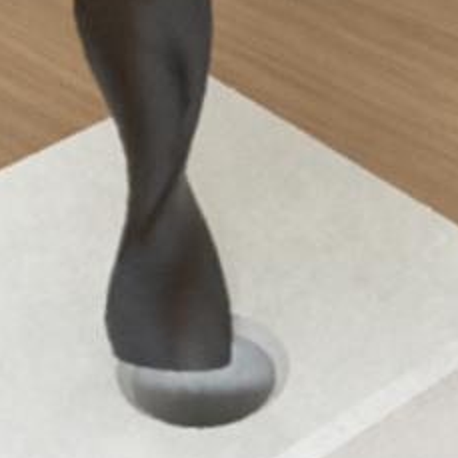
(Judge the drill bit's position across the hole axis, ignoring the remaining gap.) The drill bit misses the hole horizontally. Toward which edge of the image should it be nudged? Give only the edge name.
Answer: right
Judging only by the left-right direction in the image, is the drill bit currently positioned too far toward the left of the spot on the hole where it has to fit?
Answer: Yes
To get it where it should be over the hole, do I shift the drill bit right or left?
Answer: right
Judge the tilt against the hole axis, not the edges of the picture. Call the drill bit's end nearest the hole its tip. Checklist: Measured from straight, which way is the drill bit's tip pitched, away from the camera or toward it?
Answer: The tip is pitched 14.0° toward the camera.
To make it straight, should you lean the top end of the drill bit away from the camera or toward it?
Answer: toward
